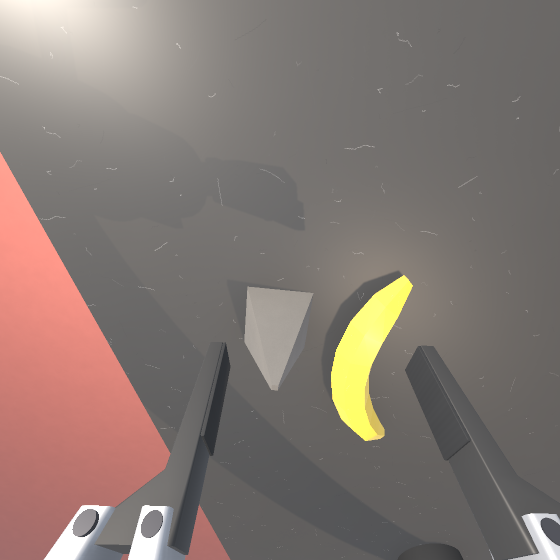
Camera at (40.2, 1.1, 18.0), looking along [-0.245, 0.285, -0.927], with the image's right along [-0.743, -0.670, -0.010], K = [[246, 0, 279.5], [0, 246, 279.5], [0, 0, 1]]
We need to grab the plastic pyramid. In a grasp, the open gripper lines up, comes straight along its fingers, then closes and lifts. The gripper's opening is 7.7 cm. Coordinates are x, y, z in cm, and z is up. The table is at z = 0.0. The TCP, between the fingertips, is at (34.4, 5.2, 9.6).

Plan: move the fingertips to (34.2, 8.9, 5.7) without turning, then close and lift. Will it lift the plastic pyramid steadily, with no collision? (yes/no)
yes

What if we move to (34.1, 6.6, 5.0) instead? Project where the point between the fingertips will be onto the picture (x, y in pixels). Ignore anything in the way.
(296, 324)

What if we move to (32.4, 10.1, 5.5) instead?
(278, 377)
